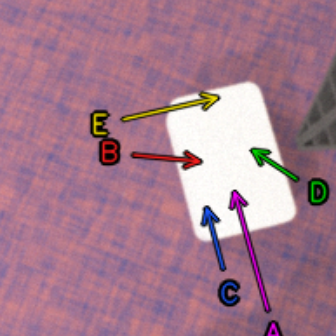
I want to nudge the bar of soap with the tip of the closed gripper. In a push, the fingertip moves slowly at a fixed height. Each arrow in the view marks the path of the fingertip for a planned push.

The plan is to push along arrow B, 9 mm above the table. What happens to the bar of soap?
It slides along with almost no turn.
